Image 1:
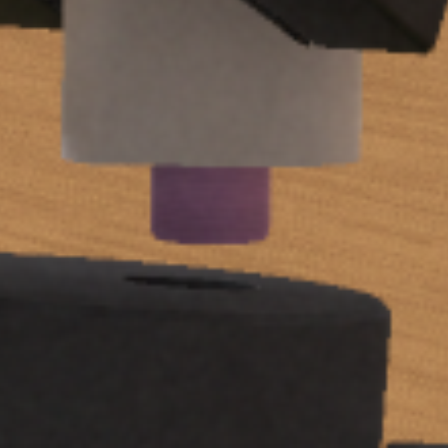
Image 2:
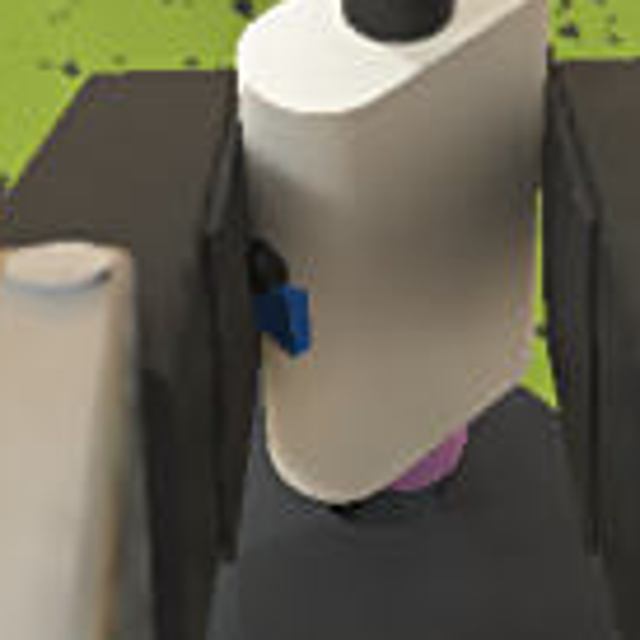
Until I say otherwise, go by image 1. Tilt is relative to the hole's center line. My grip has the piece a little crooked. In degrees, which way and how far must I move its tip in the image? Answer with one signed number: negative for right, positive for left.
4°
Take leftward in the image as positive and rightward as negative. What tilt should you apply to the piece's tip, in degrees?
4°
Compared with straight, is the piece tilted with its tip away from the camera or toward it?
It's tilted with its tip away from the camera.
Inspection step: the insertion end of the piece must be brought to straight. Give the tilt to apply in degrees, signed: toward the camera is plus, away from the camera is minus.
5°
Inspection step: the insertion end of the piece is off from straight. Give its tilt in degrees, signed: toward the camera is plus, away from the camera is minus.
-5°
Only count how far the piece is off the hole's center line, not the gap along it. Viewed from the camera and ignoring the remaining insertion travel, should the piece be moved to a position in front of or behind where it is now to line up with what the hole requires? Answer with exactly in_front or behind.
behind
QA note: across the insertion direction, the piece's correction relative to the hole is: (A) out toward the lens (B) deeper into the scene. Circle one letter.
B
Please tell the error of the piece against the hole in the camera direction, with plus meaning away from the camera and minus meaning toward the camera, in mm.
-1.2 mm
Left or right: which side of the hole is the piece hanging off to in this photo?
right
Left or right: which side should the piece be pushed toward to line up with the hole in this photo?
left
